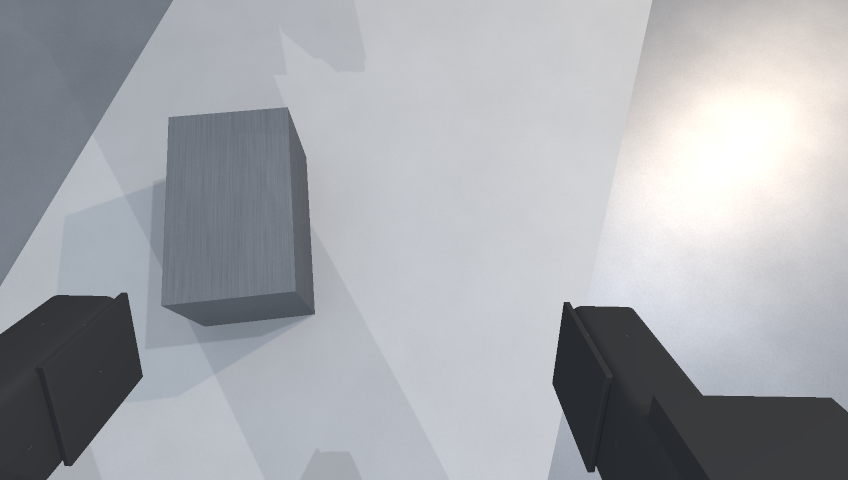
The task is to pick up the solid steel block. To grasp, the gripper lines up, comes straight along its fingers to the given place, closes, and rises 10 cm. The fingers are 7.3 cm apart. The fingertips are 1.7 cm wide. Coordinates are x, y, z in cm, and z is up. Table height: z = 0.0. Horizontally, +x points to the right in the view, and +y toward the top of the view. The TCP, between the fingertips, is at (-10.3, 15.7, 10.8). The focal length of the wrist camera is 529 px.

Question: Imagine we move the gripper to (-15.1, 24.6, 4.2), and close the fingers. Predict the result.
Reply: It slips out of the fingers as they lift.
